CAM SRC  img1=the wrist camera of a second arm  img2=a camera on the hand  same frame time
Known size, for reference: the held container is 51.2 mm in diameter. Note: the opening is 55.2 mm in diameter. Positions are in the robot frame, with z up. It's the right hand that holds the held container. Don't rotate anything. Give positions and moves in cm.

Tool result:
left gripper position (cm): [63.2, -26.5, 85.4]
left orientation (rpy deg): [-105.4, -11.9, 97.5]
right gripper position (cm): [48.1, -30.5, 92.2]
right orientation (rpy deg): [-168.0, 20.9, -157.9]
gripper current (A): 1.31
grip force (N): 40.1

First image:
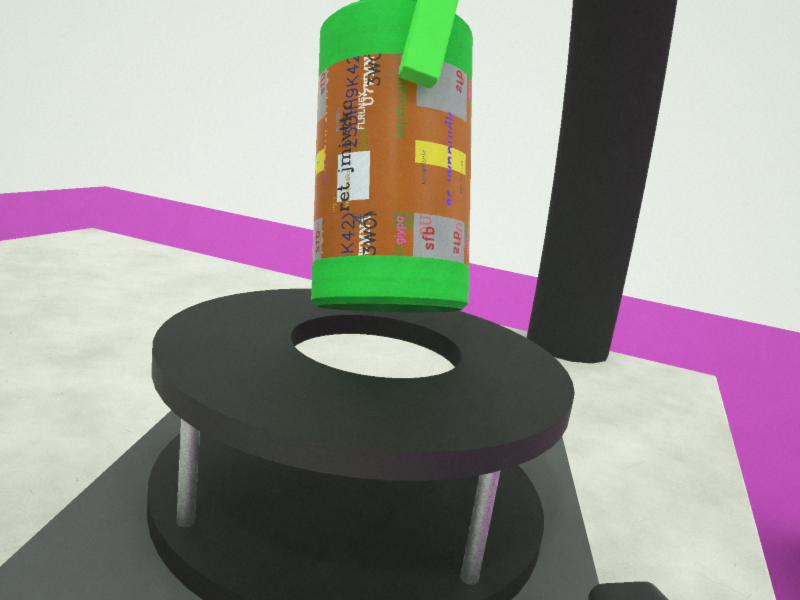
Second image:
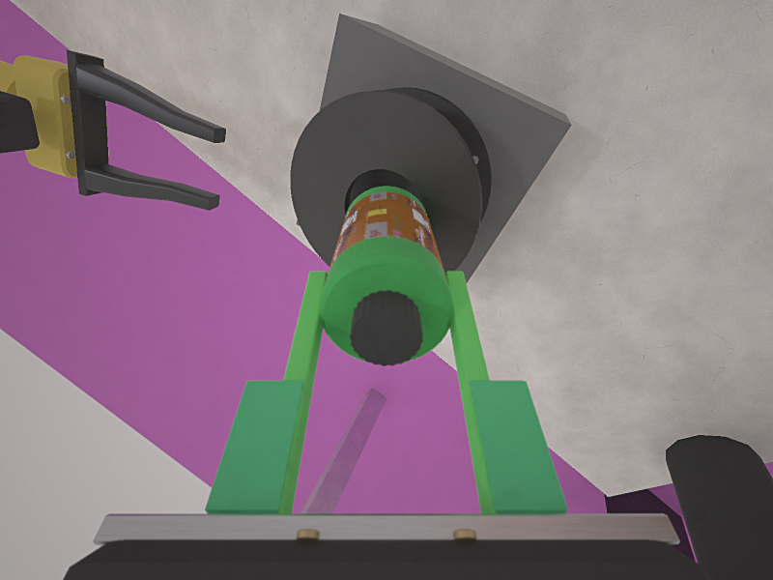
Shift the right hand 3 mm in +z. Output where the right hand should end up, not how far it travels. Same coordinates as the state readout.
[48.1, -30.5, 92.5]

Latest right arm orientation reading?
[-168.0, 20.9, -157.9]
